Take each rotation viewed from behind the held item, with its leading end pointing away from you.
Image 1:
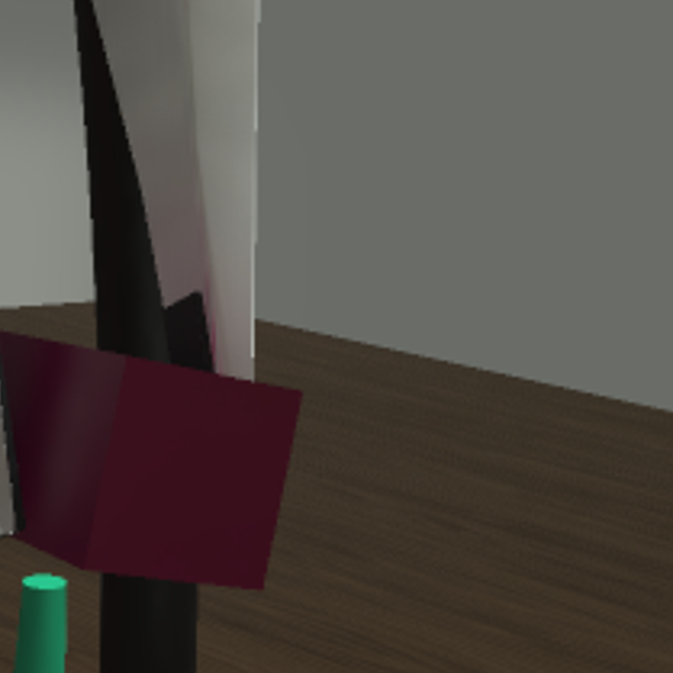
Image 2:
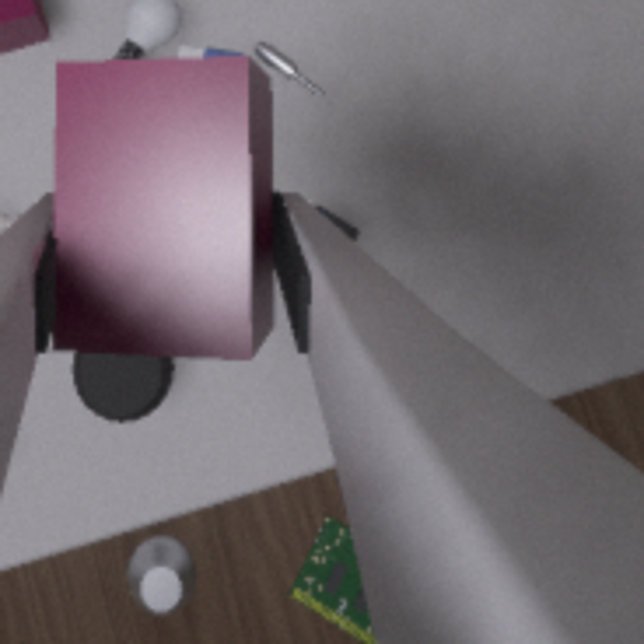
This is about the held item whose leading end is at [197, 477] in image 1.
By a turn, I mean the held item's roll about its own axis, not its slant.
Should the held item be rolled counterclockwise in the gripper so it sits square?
No
